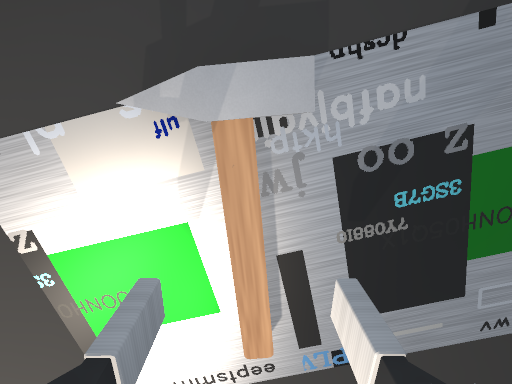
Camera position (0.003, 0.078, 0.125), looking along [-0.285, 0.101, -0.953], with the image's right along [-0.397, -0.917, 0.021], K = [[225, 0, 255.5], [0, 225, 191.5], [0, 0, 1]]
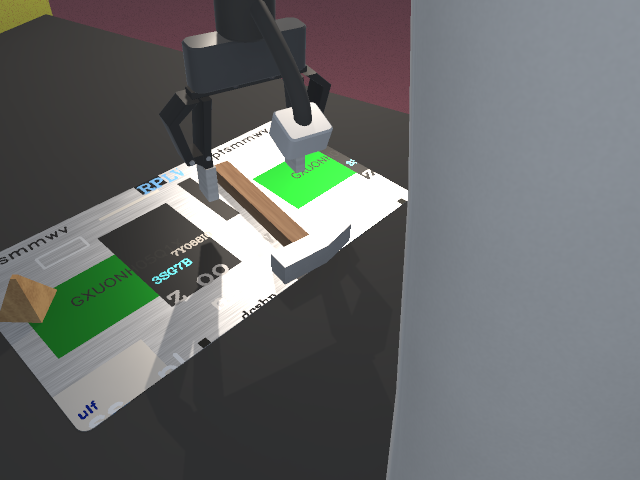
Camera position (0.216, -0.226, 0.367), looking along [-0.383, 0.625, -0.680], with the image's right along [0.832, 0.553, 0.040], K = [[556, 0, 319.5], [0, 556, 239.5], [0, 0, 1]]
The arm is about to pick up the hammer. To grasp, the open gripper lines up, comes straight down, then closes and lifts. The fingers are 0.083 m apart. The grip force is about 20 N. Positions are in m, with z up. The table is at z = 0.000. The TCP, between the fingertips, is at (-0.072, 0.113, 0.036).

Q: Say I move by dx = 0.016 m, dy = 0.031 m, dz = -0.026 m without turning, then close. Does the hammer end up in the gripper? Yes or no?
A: No

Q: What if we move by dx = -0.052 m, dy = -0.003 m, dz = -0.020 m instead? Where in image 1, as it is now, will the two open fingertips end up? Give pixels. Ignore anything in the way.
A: (221, 334) and (351, 333)
